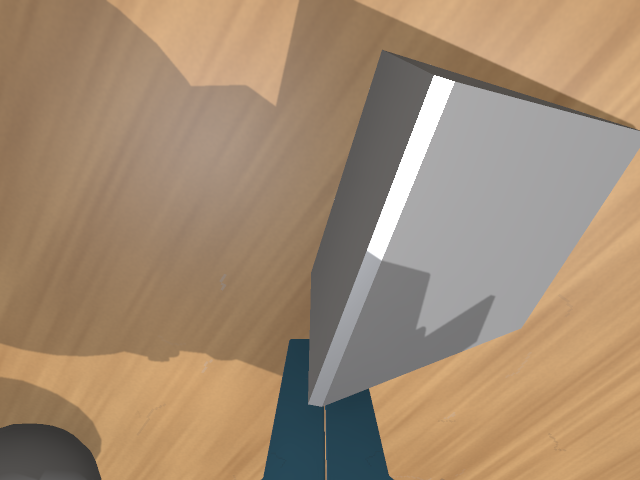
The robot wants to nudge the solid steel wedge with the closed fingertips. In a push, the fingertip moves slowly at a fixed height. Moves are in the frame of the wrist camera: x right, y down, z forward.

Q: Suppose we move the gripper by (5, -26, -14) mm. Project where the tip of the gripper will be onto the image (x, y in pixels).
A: (355, 262)

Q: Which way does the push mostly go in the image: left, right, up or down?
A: up

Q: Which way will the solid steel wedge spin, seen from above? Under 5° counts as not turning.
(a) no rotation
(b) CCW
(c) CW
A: c

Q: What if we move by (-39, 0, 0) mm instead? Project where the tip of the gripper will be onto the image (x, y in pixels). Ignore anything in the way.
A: (137, 381)
